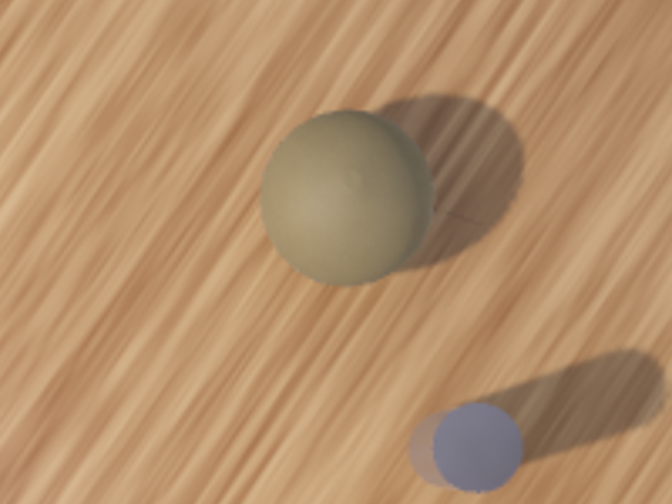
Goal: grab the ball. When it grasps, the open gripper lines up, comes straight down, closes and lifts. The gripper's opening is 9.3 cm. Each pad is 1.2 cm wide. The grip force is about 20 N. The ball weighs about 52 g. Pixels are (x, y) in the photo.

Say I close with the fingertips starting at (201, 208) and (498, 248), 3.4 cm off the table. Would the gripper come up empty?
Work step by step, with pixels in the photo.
Way in: clear.
The fingers overlap it by 2.1 cm from their tips.
Width at the pads: 5.1 cm
Once gripped, the pads press on it about 20° from head-on.
Weight: about 52 g
Center of mass: (346, 199), 1.0 cm horizontally from the middle of where it's gripped
The pads can hold that.
Answer: No
